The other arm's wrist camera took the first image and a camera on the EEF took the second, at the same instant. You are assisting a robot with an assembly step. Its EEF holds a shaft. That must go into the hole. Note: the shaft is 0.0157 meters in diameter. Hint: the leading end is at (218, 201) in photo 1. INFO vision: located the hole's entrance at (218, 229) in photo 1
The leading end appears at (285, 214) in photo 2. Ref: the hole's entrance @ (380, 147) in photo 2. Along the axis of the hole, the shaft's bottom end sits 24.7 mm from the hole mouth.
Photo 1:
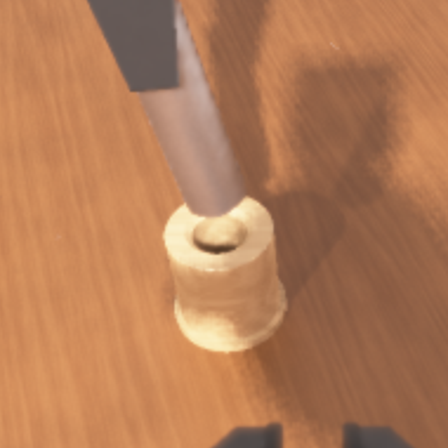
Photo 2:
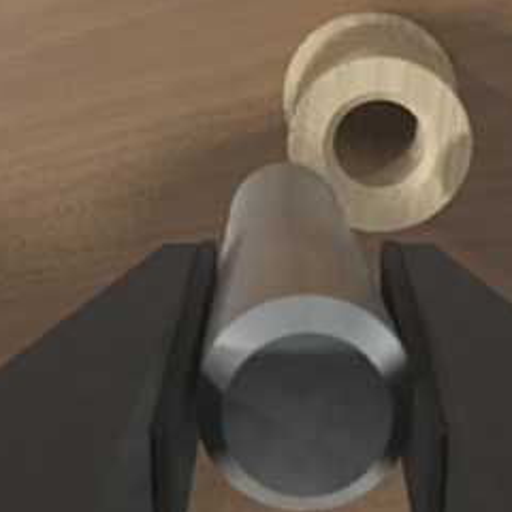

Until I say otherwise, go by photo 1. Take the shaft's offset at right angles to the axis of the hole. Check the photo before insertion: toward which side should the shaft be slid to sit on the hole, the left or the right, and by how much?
The left, 1.2 mm
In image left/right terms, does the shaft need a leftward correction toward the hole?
Yes
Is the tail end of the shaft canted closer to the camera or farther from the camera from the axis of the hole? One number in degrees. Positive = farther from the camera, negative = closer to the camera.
4
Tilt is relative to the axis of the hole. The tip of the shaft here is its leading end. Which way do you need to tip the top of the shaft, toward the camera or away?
toward
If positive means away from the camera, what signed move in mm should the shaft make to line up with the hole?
+15.3 mm
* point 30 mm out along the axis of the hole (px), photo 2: (393, 213)
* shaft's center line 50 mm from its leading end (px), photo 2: (297, 322)
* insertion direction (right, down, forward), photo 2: [0.02, -0.26, 0.96]
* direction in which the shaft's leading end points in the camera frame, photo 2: [-0.04, -0.08, 1.00]
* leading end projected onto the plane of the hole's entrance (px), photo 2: (290, 160)
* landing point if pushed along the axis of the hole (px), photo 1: (228, 267)
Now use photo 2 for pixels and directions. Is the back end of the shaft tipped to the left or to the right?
right
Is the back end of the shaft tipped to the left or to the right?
right
